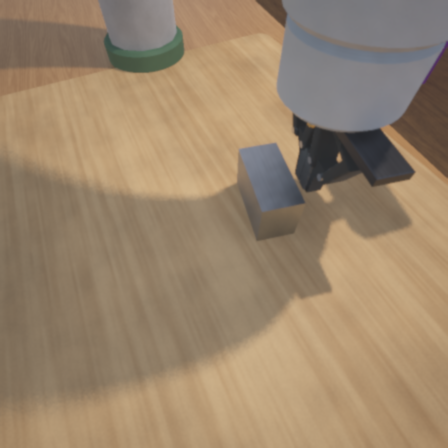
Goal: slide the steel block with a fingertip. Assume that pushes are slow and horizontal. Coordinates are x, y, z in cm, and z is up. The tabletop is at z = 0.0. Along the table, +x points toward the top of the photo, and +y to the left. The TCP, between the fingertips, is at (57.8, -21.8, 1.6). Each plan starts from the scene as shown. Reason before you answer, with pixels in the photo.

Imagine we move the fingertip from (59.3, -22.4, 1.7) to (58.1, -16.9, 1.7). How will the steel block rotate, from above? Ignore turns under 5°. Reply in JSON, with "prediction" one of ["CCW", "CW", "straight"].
Center of mass: (266, 191)
Path: (312, 162) to (240, 175)
Looking along the push, its line passes 1.9 cm right of the center of mass.
Pushing on the right turns it counterclockwise.
Answer: {"prediction": "CCW"}

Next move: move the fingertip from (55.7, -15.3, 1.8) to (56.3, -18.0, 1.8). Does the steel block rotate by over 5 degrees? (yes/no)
Center of mass: (266, 191)
Path: (219, 200) to (257, 192)
The line of the push goes through the center of mass.
That leaves almost no lever to turn it.
Answer: no

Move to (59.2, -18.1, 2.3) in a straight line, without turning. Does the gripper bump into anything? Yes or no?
Path of the gripper's tip: (307, 179) to (257, 159)
Height above the table: 1.6 cm to 2.3 cm
After 1.5 cm, a finger hits the steel block at (275, 142).
Answer: Yes

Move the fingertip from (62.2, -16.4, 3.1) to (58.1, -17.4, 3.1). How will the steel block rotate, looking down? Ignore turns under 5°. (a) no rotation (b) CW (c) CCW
Center of mass: (266, 191)
Path: (232, 123) to (248, 161)
Looking along the push, its line passes 0.8 cm right of the center of mass.
Pushing on the right turns it counterclockwise.
Answer: c
